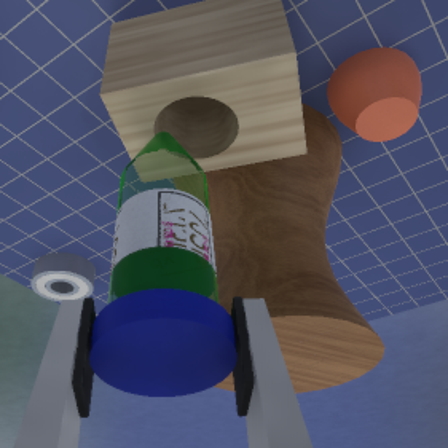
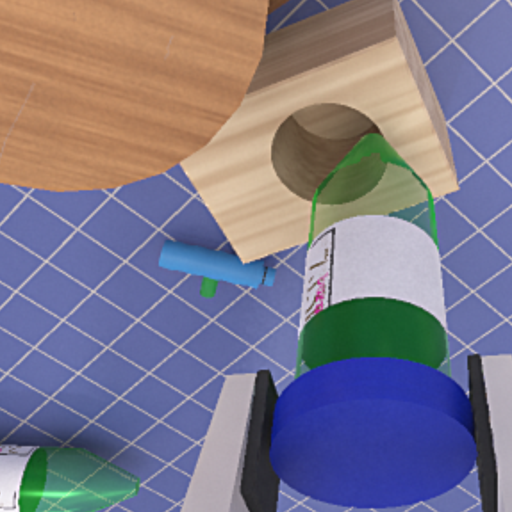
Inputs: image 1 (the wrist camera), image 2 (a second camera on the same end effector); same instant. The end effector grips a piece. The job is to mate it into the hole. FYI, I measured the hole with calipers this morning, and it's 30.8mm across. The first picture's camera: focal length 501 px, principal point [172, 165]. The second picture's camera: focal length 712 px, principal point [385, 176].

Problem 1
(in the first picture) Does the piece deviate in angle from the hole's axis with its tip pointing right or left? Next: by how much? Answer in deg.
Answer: left, 1°
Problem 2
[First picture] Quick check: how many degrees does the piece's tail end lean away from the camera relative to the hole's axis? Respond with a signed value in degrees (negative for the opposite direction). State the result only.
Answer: -8
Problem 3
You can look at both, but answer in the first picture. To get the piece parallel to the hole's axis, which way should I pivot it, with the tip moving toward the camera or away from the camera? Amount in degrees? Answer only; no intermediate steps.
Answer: toward, 8°
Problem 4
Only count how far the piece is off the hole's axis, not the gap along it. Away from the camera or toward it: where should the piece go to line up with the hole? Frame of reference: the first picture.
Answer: Toward it
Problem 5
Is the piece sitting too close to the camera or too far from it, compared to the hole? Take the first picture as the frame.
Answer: Too far
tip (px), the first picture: [163, 139]
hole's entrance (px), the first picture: [196, 129]
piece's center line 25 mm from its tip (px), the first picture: [163, 184]
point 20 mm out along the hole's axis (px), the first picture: [197, 170]
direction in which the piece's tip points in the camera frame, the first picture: [-0.01, -0.63, 0.78]
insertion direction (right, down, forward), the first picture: [0.01, -0.73, 0.68]
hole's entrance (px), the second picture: [329, 156]
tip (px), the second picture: [373, 144]
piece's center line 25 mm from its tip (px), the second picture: [373, 208]
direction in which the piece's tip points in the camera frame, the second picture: [-0.01, -0.63, 0.78]
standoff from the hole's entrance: 2 mm
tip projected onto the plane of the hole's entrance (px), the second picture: [373, 140]
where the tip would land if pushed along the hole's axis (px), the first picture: [163, 135]
